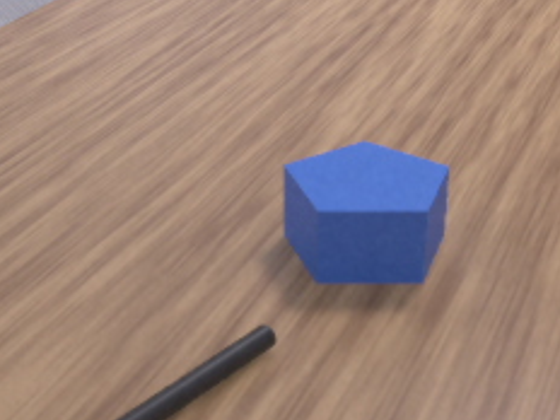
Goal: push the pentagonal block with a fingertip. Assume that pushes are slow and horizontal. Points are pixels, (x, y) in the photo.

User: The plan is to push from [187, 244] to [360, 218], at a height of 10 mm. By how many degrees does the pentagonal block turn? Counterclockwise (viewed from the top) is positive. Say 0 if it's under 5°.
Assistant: 0
